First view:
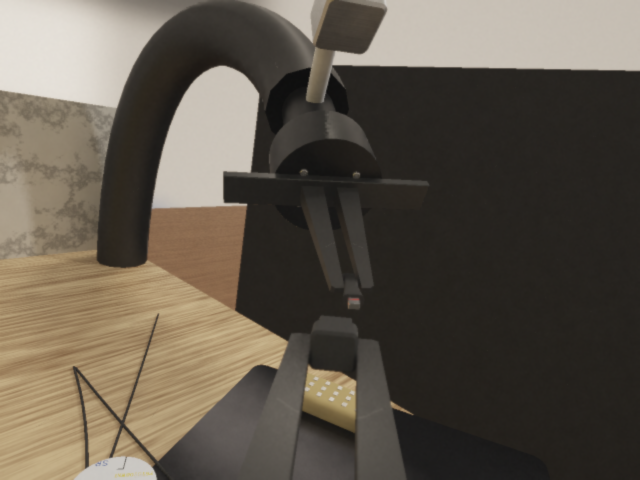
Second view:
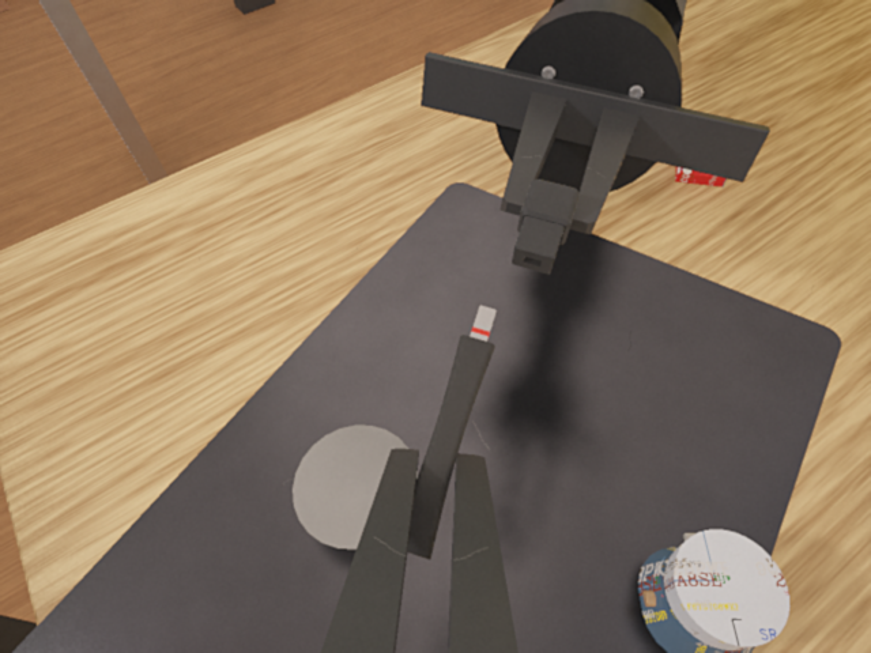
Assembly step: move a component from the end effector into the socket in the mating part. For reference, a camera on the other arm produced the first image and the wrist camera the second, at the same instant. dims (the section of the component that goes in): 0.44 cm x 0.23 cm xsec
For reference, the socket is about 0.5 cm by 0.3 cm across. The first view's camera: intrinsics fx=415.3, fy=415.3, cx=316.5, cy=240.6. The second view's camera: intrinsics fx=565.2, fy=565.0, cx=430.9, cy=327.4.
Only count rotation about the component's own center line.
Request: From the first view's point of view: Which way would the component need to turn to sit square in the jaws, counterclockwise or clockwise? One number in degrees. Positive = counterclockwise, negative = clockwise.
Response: 0
